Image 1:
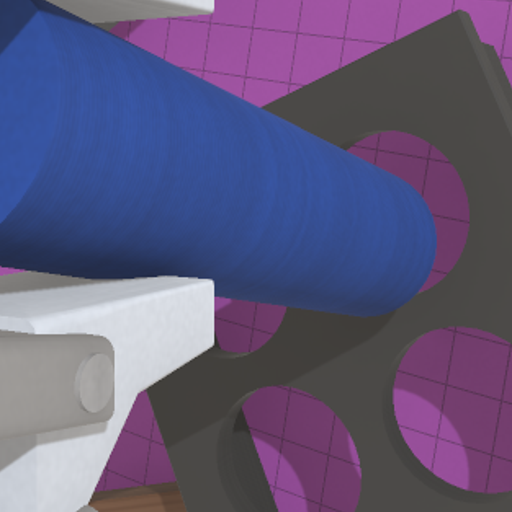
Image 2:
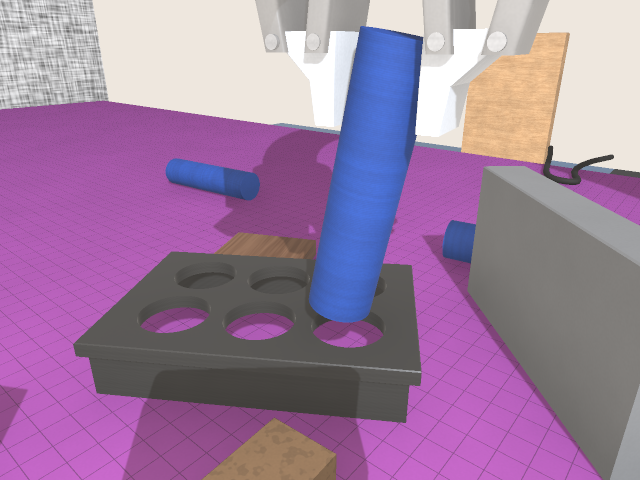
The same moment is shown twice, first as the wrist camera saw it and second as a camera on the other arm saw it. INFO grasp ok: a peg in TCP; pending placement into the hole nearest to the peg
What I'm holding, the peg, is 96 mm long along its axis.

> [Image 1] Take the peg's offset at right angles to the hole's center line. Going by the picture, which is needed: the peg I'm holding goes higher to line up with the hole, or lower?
higher
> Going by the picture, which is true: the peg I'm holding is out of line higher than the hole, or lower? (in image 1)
lower
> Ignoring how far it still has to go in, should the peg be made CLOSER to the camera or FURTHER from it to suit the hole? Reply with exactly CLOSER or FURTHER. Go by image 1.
CLOSER
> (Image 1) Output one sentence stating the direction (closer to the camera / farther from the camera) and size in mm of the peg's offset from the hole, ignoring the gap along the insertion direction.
The peg is 1 mm farther from the camera.
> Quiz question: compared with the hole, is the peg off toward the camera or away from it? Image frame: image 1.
Away from it
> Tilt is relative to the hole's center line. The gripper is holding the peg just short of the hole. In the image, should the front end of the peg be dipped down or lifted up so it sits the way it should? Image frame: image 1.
up
